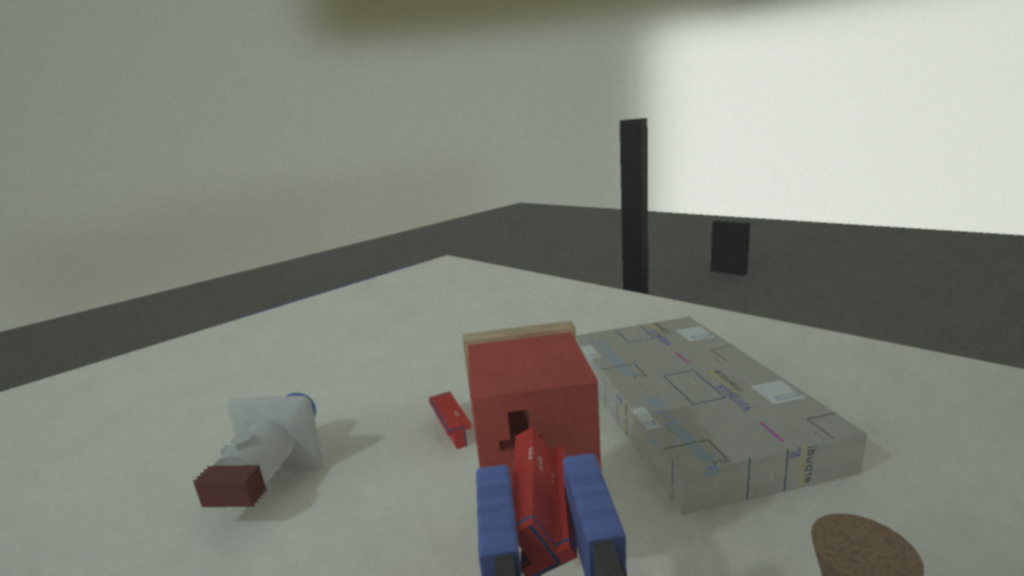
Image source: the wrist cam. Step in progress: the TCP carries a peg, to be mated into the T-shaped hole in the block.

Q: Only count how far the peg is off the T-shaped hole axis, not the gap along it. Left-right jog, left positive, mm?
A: 3.9 mm
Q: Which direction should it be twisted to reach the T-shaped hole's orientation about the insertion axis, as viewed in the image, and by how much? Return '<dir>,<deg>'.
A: clockwise,28.7
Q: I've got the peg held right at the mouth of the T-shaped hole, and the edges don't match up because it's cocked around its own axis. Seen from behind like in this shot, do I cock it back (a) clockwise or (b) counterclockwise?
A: a
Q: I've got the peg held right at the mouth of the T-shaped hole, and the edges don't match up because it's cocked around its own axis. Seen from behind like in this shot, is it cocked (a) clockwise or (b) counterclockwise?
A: b
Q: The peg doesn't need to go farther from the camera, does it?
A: No, it doesn't.
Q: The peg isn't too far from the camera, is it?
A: Yes, it is.
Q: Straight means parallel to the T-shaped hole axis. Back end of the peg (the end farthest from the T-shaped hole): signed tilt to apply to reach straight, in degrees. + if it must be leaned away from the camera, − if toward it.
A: 2.4°
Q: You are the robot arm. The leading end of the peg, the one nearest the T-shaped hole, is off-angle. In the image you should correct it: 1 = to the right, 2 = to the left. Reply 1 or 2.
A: 2
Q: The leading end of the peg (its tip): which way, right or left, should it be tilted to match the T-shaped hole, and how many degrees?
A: Left, 8.0°
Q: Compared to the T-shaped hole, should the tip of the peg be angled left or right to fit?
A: Left.
